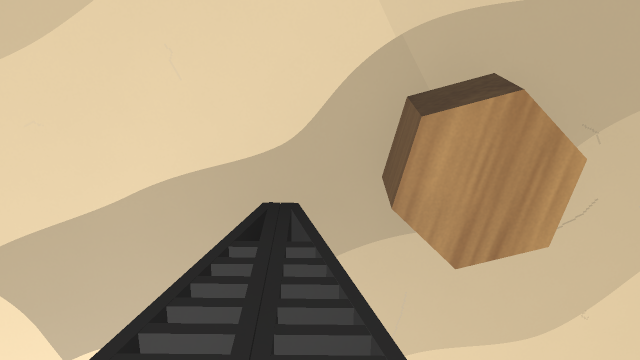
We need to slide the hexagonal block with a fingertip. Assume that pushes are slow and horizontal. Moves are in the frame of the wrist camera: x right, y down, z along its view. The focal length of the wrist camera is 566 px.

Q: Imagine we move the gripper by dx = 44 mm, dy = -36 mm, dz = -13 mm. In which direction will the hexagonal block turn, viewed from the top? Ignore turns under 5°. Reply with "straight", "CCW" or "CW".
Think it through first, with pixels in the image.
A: The push goes from (281, 230) to (455, 91).
In the image, it goes mostly right.
The center of mass is at (475, 168).
The push's line passes above the center of mass.
Pushing right, above the center of mass, turns it clockwise.
Answer: CW

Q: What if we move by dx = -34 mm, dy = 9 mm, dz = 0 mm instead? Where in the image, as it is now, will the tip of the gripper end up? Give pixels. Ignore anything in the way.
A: (156, 265)

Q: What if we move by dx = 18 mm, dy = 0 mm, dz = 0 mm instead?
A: (346, 230)

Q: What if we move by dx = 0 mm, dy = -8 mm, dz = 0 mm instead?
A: (281, 202)

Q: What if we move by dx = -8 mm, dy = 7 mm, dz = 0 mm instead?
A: (251, 256)
